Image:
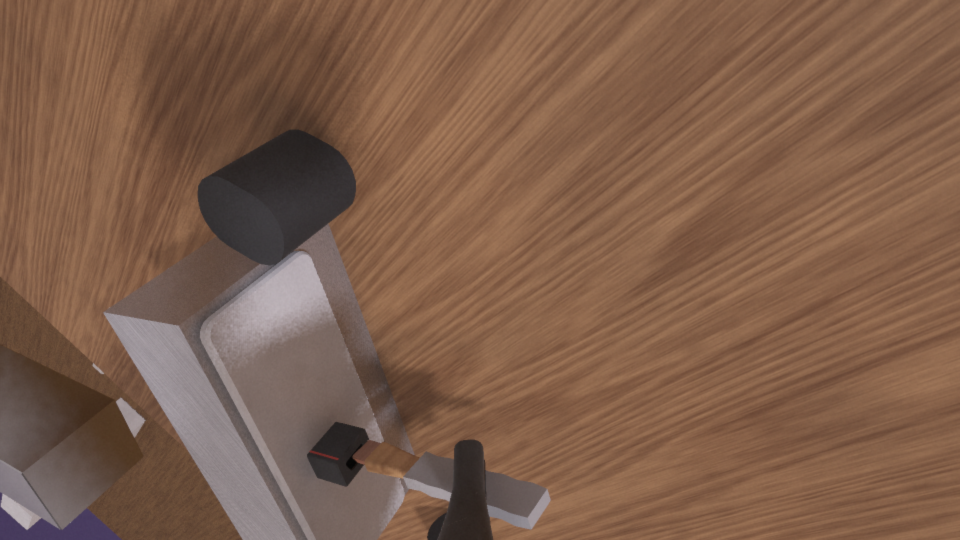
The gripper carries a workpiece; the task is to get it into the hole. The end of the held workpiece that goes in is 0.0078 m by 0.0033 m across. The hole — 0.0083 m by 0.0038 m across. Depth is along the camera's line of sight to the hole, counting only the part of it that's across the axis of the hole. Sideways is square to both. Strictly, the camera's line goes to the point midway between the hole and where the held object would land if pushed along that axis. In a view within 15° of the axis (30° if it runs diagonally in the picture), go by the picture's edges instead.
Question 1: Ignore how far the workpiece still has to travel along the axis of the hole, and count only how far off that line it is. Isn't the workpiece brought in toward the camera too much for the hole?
Yes

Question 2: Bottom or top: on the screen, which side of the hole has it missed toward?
top

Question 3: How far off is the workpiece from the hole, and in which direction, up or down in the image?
2.0 mm up

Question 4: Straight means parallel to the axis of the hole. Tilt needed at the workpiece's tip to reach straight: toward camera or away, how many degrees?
Toward, 8°

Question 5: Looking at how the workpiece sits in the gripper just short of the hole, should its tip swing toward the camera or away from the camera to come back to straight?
Its tip should swing 8° toward the camera.

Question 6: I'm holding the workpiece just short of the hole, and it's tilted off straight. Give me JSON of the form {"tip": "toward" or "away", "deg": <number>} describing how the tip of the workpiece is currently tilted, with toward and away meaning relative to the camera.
{"tip": "away", "deg": 8}

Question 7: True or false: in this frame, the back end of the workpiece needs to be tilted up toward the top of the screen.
True
